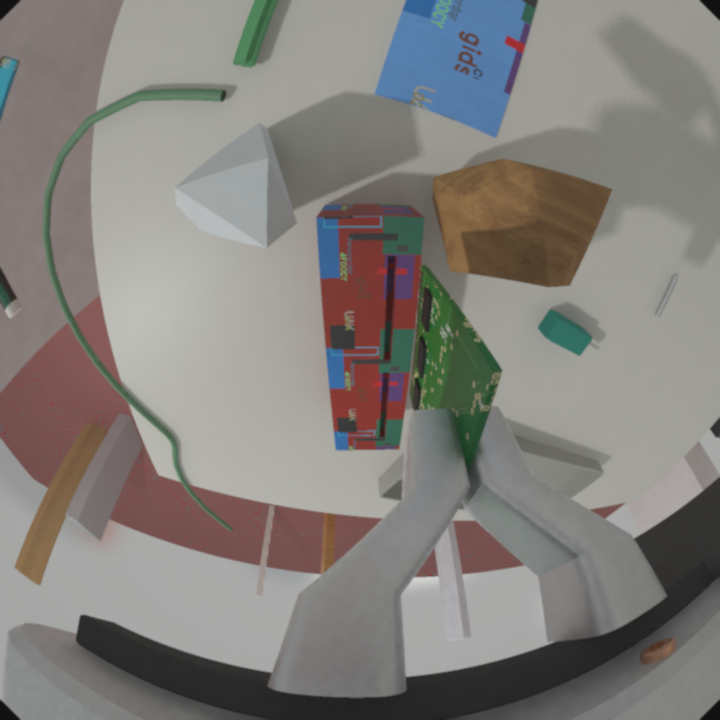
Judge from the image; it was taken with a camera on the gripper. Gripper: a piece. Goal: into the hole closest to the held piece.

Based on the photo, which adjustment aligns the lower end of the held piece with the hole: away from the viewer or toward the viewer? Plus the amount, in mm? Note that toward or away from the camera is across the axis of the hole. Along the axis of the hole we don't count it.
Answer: Away, 4.9 mm
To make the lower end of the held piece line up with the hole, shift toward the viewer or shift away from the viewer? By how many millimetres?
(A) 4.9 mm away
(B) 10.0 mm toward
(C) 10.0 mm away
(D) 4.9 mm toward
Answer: A
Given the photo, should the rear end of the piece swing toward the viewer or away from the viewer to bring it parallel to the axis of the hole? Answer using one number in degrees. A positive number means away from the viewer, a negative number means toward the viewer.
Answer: 5
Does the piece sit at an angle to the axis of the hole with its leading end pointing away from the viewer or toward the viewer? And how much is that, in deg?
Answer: Away, 5 degrees
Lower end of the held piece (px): (417,336)
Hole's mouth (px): (389,312)
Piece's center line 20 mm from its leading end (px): (430,372)
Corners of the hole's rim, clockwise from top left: (387,255), (397,255), (391,360), (383,360)
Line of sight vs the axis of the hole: 29 degrees
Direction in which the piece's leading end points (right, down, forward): [-0.01, -0.53, 0.85]
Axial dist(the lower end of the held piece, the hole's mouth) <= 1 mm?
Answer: No
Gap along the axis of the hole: 27.5 mm
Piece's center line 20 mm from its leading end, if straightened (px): (430,378)
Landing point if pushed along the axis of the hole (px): (406,297)
